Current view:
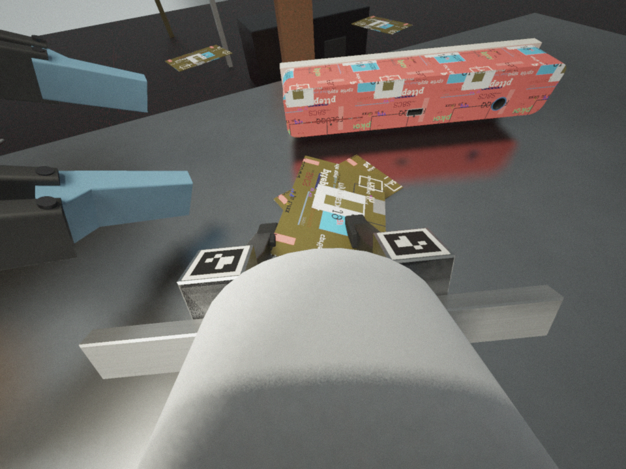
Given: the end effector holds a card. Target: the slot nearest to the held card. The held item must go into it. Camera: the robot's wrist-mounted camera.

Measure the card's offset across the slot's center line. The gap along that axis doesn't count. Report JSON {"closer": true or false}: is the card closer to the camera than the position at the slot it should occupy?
{"closer": true}
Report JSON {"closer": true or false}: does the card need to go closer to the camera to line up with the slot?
{"closer": false}
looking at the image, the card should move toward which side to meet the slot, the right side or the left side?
the left side
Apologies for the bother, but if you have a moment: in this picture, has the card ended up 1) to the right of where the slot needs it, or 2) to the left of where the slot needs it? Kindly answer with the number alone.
1
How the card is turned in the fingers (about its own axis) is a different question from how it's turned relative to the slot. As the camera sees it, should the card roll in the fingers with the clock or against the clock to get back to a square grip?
against the clock
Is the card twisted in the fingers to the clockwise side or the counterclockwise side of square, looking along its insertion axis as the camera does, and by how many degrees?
the clockwise side, 15 degrees
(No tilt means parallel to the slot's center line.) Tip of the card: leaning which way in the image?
Right
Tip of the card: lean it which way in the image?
Left
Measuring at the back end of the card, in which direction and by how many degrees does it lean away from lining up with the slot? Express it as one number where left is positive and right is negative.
+12°
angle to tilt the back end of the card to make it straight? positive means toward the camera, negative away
-11°
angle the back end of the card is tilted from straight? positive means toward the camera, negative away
+11°
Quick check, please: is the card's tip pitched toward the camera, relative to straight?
No
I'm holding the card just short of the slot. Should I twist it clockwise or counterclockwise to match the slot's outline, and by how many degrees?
Counterclockwise, 13 degrees.
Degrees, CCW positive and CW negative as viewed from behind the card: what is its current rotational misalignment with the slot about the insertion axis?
-13°
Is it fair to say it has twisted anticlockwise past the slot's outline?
No
